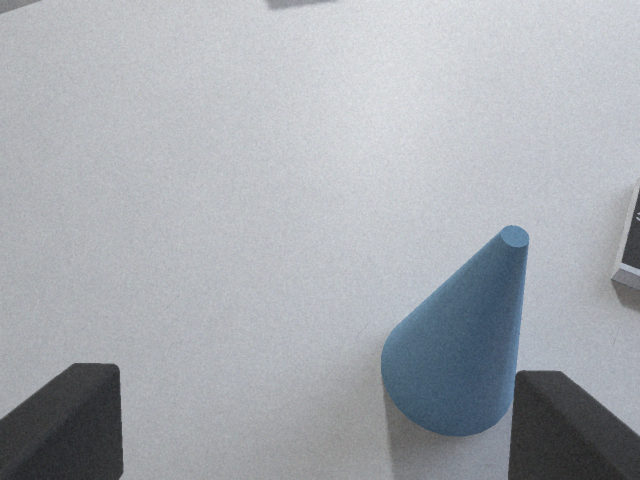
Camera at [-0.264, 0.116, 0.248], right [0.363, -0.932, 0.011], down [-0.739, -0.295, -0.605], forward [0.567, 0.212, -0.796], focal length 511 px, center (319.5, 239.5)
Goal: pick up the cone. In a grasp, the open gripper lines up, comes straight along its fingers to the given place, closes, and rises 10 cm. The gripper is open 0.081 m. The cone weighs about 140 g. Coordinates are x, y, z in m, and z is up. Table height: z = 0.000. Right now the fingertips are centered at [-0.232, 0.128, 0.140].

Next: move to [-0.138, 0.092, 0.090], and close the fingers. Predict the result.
It's held firmly, and lifts cleanly.
